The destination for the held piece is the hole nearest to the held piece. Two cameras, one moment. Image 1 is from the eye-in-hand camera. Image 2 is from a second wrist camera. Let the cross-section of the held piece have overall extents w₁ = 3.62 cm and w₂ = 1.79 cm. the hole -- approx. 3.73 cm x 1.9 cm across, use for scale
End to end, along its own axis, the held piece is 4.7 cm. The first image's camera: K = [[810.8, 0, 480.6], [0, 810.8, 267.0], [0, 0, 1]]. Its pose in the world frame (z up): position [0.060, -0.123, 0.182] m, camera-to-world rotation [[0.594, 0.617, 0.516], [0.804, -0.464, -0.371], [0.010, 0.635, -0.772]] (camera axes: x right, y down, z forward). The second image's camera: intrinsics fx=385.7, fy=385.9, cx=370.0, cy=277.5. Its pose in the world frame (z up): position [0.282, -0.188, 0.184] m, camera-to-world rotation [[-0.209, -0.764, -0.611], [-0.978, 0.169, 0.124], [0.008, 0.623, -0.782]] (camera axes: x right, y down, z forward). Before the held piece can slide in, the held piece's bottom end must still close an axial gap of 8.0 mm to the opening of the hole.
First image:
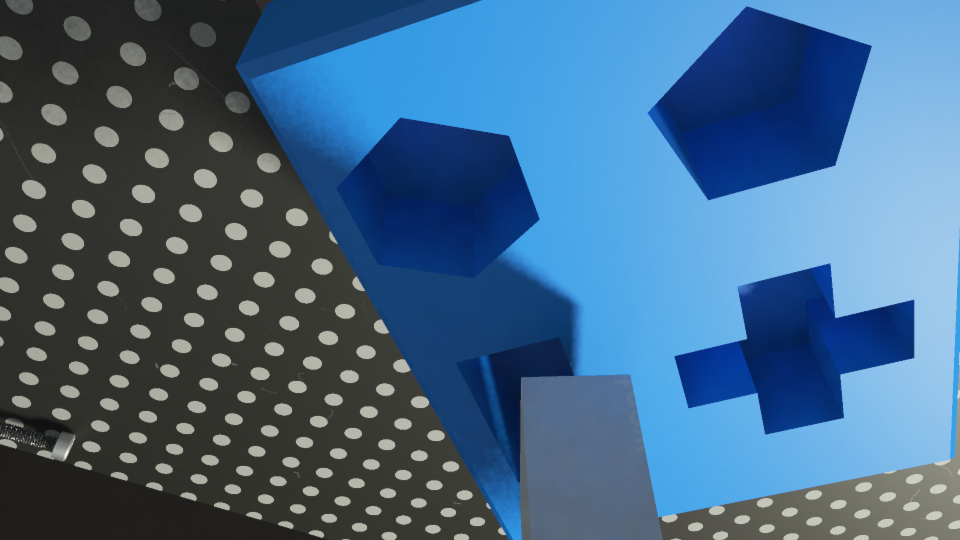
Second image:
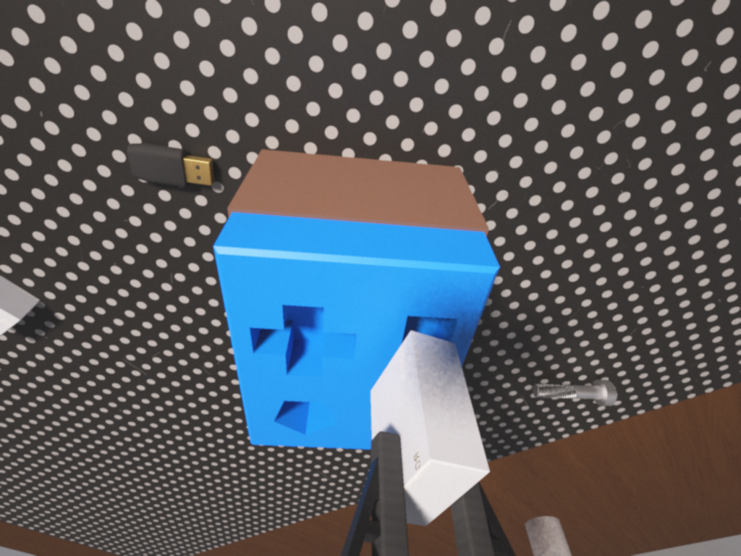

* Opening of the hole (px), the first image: (536, 416)
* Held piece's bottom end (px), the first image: (570, 441)
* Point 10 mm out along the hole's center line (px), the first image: (540, 459)
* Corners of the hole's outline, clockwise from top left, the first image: (455, 362), (559, 337), (608, 463), (518, 482)
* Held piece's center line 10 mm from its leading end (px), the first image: (575, 489)
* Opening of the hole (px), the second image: (423, 350)
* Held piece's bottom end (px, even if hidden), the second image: (410, 367)
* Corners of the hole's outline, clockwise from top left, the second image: (407, 315), (458, 318), (437, 380), (393, 378)
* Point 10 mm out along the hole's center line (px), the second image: (426, 371)
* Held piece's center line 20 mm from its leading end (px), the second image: (416, 413)
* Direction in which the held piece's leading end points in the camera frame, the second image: [-0.02, -0.60, 0.80]
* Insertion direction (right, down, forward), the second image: [-0.01, -0.62, 0.78]
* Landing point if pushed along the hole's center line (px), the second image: (408, 351)
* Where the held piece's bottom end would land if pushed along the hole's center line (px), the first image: (566, 406)

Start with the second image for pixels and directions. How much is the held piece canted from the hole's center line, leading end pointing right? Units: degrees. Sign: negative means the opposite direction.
-1.1

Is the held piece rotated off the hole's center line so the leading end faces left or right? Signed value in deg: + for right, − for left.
-1.1

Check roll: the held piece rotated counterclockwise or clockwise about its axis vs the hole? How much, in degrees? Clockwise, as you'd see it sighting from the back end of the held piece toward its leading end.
17.4 degrees clockwise

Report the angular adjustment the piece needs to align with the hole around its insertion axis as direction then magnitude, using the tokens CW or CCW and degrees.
CCW 17.4

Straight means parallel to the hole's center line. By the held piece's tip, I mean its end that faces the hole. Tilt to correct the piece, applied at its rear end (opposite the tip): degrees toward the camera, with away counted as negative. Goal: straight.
-1.7°

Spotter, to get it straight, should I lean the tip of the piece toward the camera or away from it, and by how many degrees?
Toward the camera, 1.7°

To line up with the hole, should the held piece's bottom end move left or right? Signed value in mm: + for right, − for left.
5.9

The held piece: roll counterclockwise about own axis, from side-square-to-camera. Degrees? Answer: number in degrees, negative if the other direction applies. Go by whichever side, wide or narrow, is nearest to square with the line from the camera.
-31.4

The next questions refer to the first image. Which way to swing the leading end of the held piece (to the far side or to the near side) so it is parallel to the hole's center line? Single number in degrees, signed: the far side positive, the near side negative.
2.0

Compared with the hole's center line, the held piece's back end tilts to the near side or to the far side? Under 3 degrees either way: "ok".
ok

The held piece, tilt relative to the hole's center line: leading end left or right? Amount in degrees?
0.2 degrees right
